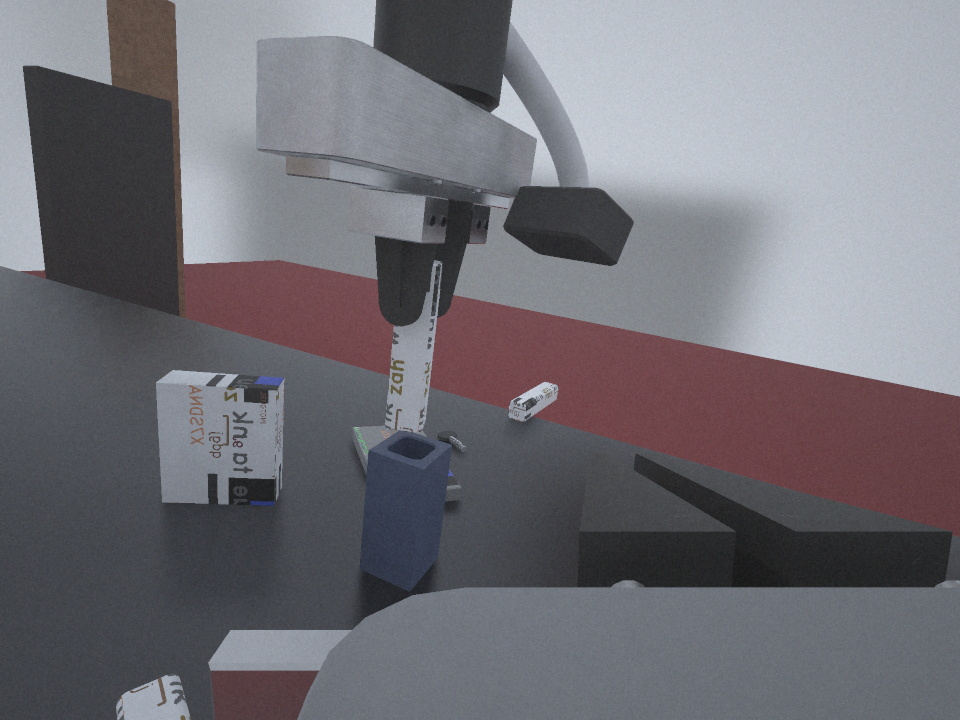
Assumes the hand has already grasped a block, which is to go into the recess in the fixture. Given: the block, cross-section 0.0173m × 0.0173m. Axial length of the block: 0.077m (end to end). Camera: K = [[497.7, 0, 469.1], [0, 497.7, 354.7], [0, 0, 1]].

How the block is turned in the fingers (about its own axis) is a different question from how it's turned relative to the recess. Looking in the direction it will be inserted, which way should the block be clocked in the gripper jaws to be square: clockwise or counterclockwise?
Clockwise
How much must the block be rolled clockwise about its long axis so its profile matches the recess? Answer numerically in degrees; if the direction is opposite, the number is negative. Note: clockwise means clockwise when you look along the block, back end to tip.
+20
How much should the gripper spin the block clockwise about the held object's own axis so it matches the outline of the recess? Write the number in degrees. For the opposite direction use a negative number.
+20
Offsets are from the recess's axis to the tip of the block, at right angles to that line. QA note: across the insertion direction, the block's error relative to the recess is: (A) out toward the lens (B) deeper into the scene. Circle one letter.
B
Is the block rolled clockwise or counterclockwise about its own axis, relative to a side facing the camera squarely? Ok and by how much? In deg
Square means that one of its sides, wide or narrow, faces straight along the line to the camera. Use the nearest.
8° clockwise
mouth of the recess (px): (411, 446)
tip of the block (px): (405, 424)
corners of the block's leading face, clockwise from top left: (392, 415), (424, 420), (419, 433), (385, 428)
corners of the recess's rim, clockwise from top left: (384, 448), (405, 434), (437, 445), (419, 460)
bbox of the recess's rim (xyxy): [384, 434, 437, 460]
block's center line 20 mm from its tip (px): (409, 384)
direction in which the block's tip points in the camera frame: [-0.13, 0.96, 0.27]
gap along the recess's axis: 9 mm
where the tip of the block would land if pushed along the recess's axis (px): (403, 441)
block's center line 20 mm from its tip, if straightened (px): (409, 384)
